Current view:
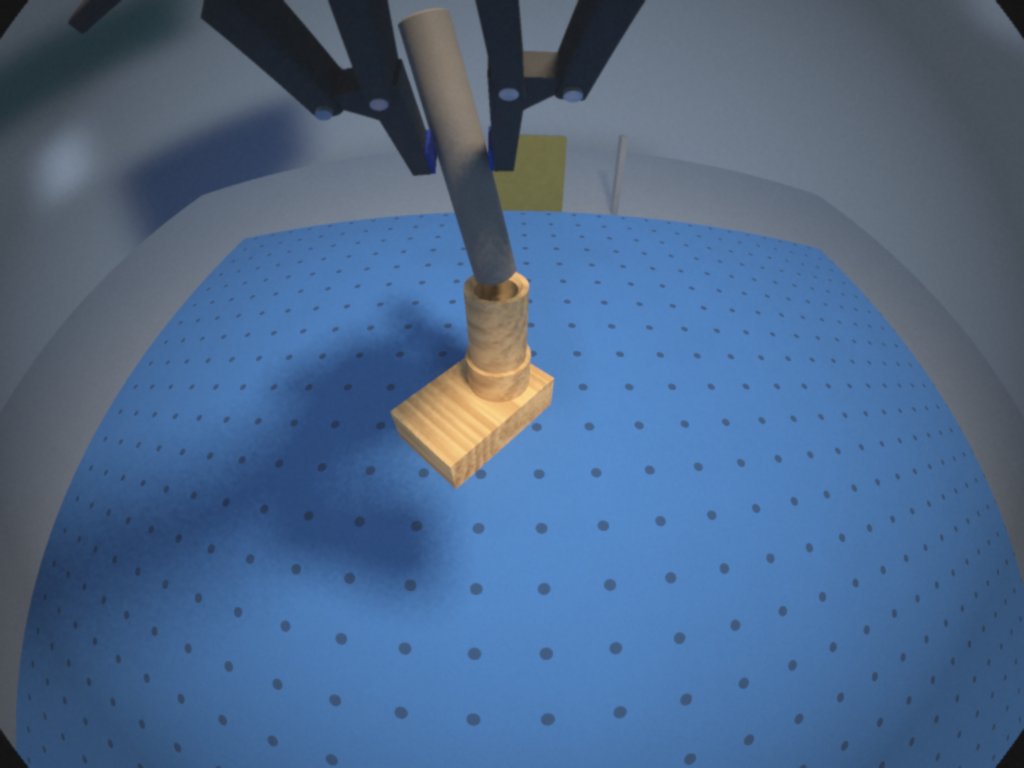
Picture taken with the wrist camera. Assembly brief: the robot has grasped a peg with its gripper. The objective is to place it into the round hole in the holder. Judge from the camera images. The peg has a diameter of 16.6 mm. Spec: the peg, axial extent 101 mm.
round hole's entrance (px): [496, 285]
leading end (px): [496, 275]
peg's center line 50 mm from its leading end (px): [461, 151]
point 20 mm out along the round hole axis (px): [495, 242]
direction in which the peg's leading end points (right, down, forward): [0.21, 0.71, 0.67]
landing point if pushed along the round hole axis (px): [496, 290]

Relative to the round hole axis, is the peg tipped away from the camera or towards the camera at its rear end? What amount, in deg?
away, 5°

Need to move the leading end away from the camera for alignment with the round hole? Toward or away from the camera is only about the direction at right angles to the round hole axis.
yes

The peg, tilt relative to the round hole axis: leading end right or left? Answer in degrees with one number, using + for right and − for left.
12

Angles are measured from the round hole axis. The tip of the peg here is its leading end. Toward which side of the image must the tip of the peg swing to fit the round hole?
Left

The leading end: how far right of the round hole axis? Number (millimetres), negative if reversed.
0
